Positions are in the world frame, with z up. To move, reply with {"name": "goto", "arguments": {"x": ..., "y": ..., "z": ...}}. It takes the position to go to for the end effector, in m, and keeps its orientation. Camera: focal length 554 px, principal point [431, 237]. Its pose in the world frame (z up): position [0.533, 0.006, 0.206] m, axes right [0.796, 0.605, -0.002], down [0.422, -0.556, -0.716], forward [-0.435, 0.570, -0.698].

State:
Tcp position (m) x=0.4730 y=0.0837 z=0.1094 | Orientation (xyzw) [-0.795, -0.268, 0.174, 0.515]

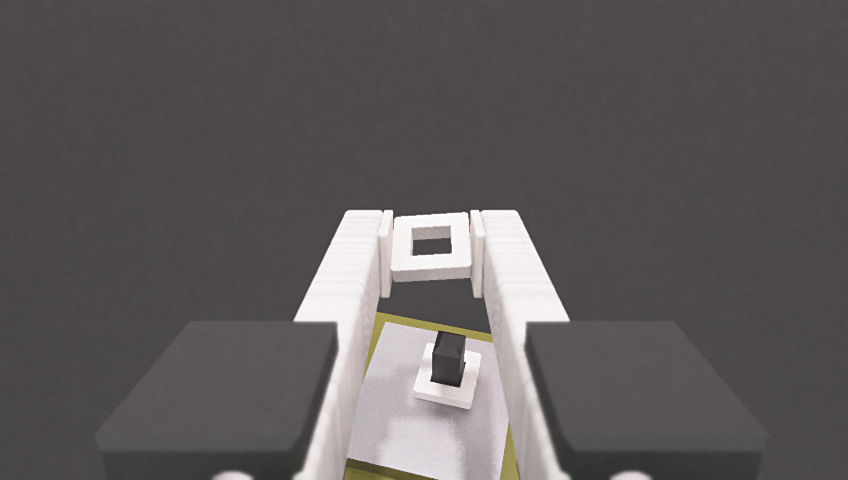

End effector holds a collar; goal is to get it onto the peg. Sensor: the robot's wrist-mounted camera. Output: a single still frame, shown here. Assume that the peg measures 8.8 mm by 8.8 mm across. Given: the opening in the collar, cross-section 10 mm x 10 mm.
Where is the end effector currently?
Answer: x=0.4730 y=0.0837 z=0.1094

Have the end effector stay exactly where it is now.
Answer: {"name": "goto", "arguments": {"x": 0.4730, "y": 0.0837, "z": 0.1094}}

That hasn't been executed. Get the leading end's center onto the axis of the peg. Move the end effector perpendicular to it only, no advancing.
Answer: {"name": "goto", "arguments": {"x": 0.4753, "y": 0.0891, "z": 0.1094}}
